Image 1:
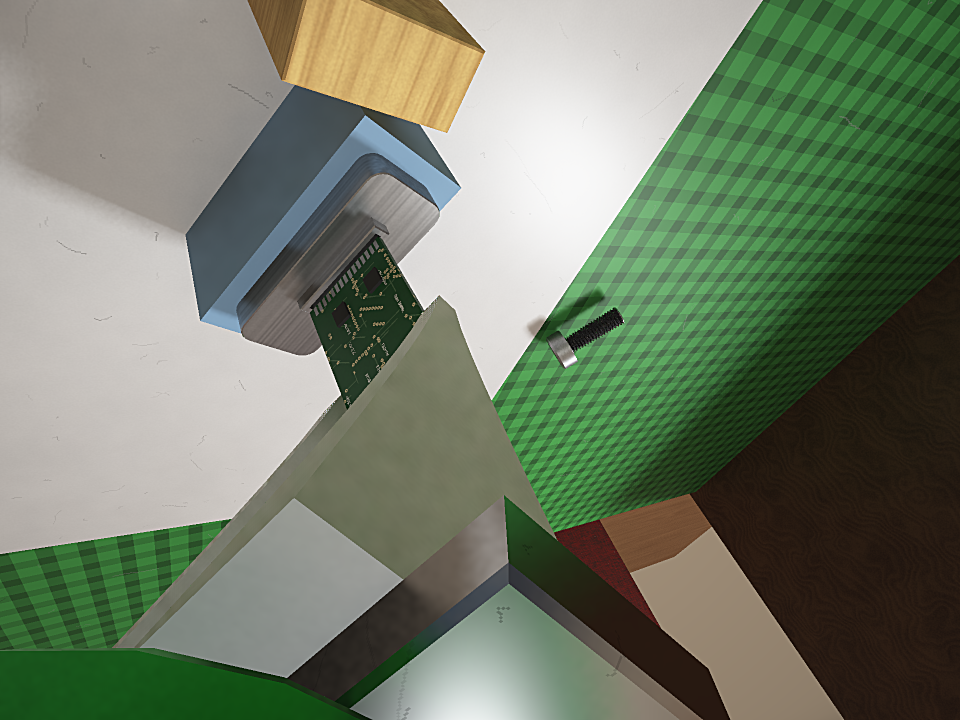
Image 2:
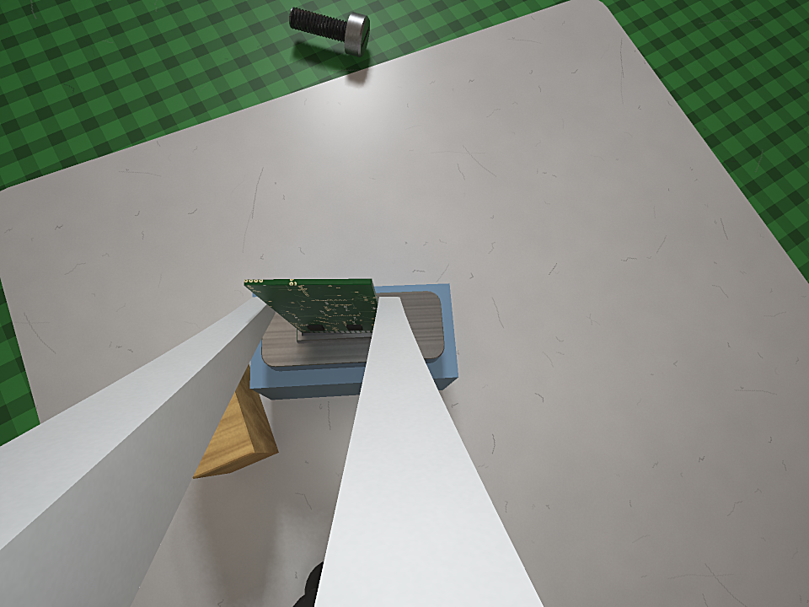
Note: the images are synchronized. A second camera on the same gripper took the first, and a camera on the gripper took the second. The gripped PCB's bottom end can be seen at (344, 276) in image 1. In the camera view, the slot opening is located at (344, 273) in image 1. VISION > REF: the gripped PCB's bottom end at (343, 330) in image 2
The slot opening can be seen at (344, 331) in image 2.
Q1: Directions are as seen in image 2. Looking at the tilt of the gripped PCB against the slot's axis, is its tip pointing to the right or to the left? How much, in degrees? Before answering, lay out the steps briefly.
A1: Tip at (343, 330)
50 mm back along its center line: (320, 298)
If it were straight, that would be at (335, 289)
The difference has a component of 15.0 px to the left
At about 3.5 px/mm, that's 15.0 / 3.5 = 4.3 mm
Its rear end leans asin(4.3 / 50) = 5° that way, so its tip points to the right
Answer: 5° right
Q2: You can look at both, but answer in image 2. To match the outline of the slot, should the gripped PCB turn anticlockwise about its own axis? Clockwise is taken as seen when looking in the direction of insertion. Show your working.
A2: Across its tip, its midline runs from (302, 331) to (385, 330)
Matched to the slot, that would run from (302, 333) to (385, 328)
So it's rolled about 4° clockwise
Answer: yes
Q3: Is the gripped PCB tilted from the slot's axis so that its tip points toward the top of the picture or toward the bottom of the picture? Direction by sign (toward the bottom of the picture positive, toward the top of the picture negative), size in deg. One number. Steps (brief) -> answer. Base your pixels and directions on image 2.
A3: Tip at (343, 330)
50 mm back along its center line: (320, 298)
If it were straight, that would be at (335, 289)
The difference has a component of 8.9 px toward the bottom of the picture
At about 3.3 px/mm, that's 8.9 / 3.3 = 2.7 mm
Its rear end leans asin(2.7 / 50) = 3° that way, so its tip points toward the top of the picture
Answer: -3
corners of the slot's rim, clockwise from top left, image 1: (375, 233), (381, 236), (314, 310), (309, 308)
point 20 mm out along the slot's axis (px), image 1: (362, 319)
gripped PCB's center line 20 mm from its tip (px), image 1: (364, 317)
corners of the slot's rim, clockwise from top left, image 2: (301, 330), (386, 326), (386, 332), (301, 335)
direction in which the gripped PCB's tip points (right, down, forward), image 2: [0.02, 0.24, 0.97]
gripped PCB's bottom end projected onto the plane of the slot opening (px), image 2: (344, 331)
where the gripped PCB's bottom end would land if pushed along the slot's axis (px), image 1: (343, 272)
